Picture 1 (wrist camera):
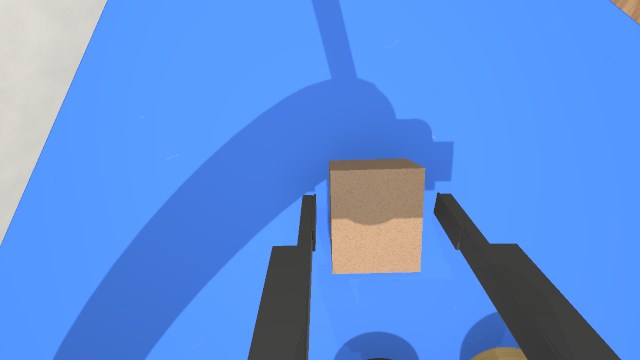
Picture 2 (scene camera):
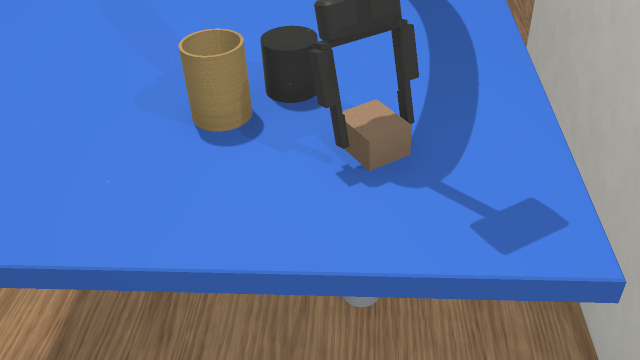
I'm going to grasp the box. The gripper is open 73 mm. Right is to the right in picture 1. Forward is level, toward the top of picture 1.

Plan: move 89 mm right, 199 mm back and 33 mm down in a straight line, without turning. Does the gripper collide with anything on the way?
Yes
